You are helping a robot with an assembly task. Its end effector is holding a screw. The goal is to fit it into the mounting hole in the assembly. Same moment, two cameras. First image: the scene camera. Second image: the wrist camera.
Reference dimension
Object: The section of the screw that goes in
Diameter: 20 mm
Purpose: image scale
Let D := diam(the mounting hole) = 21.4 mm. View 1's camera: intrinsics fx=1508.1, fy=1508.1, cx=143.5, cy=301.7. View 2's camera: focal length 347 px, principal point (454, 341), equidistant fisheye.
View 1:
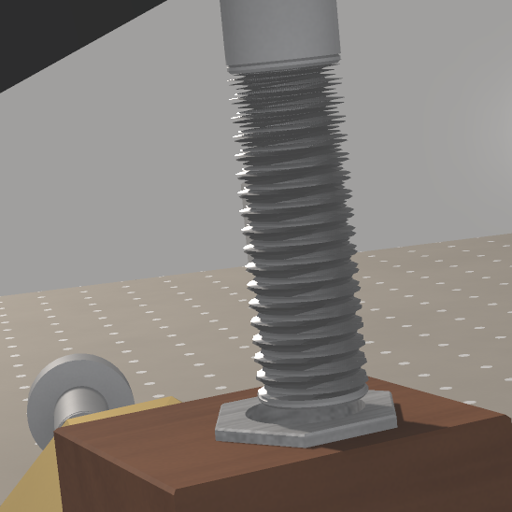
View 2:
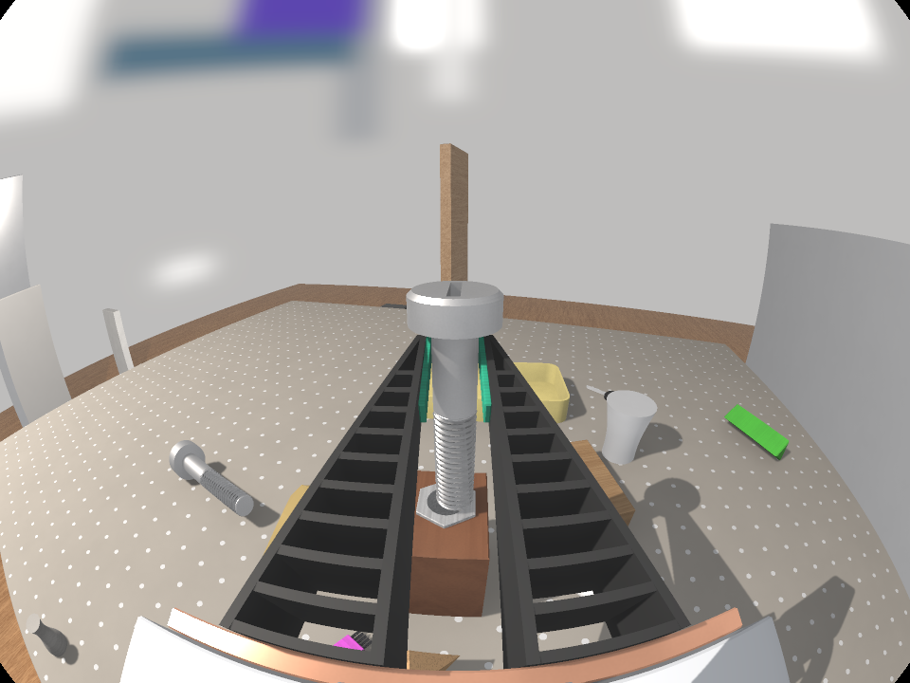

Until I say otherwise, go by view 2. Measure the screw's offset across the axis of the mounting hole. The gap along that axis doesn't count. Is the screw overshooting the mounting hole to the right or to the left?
right
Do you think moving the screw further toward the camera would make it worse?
Yes
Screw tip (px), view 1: (313, 396)
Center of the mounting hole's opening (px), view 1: (305, 408)
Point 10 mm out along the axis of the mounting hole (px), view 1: (300, 353)
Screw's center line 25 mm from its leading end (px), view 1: (300, 255)
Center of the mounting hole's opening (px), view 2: (446, 500)
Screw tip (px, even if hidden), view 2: (454, 498)
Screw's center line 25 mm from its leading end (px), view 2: (454, 464)
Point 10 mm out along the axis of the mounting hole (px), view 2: (446, 488)
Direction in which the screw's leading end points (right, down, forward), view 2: [0.00, 0.94, 0.35]
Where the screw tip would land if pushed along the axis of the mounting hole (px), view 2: (454, 502)
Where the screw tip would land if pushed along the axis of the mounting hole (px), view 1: (315, 413)
